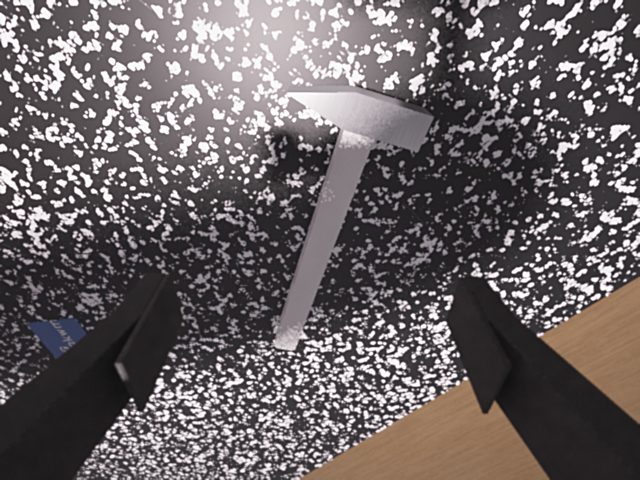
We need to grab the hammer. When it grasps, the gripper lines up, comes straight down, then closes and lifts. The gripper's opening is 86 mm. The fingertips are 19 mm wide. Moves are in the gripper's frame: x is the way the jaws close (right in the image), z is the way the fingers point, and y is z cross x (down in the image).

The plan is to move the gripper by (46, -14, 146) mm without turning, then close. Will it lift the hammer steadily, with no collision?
No.
